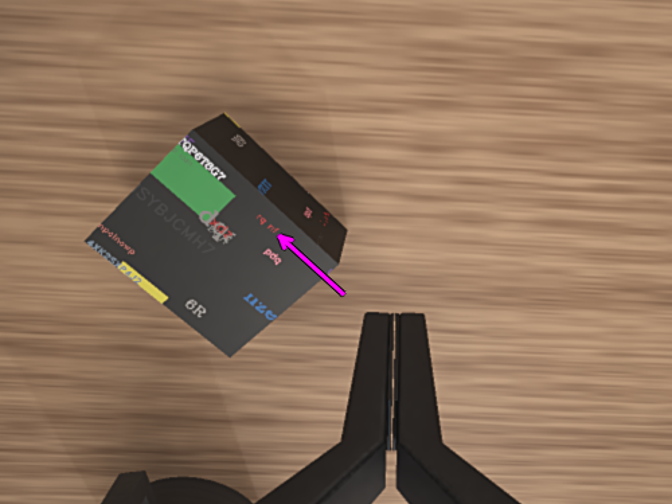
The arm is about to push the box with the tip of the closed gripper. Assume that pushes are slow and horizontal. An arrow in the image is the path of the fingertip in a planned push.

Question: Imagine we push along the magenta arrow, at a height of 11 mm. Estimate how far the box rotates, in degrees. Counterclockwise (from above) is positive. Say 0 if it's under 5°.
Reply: 16
